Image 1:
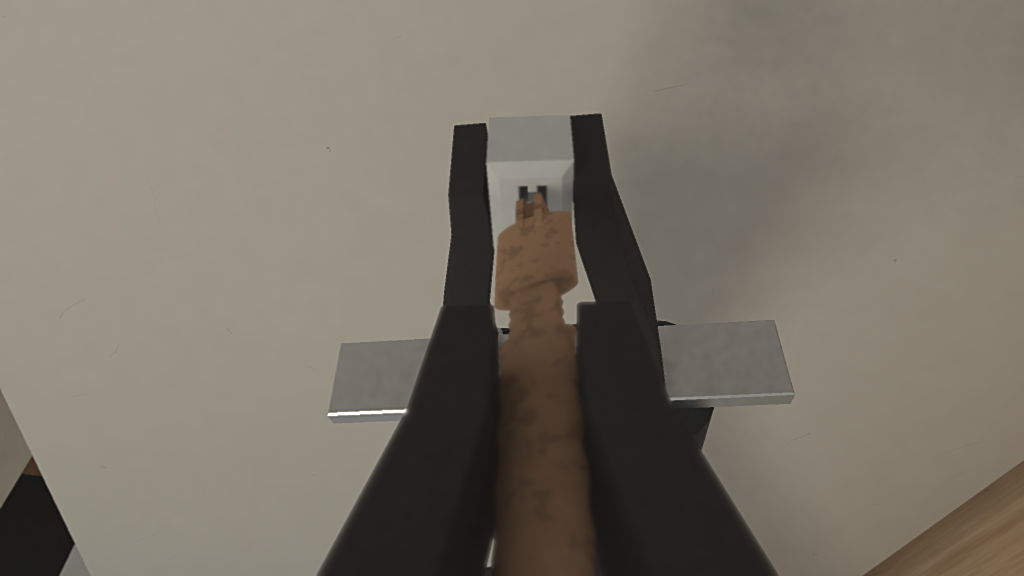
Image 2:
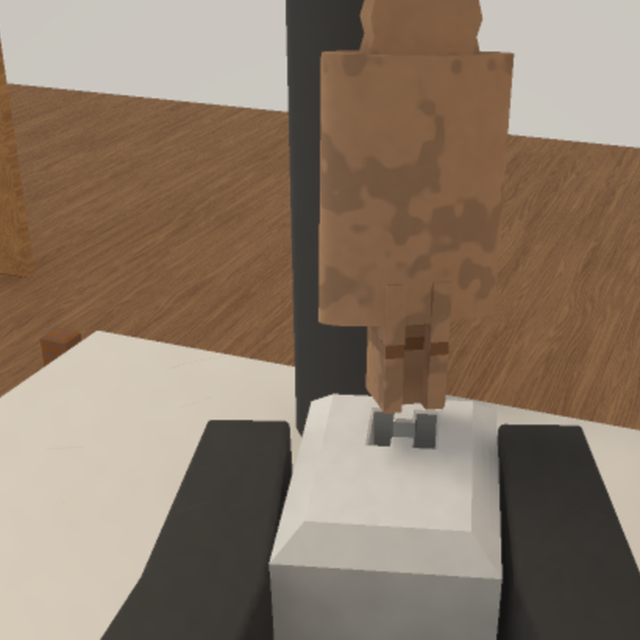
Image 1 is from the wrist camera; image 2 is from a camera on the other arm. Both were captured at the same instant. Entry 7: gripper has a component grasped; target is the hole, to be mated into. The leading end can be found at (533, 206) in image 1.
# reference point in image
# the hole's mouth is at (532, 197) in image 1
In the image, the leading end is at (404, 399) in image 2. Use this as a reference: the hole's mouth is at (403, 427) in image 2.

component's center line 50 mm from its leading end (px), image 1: (539, 434)
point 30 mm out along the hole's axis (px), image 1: (535, 328)
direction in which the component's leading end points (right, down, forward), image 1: [0.01, -0.62, 0.79]
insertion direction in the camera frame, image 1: [0.01, -0.72, 0.69]
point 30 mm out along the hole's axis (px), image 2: (415, 5)
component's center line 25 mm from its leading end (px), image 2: (420, 40)
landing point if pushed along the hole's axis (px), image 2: (403, 427)
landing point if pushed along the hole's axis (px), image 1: (533, 197)

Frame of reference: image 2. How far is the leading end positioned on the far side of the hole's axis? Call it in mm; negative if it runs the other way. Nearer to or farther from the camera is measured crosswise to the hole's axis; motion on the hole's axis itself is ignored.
0

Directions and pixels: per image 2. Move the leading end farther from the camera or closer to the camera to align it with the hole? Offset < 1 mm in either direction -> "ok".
ok

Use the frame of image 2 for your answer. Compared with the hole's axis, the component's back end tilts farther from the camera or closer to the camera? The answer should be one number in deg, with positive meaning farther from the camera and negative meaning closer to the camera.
8

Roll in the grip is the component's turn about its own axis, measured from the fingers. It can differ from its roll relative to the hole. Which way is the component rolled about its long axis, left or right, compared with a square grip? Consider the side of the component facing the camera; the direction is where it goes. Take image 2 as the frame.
right

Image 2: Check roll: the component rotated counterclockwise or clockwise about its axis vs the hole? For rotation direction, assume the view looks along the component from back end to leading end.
counterclockwise

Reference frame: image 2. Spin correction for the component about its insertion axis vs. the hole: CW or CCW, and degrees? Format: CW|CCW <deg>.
CW 21

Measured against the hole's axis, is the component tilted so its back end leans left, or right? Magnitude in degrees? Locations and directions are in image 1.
0°
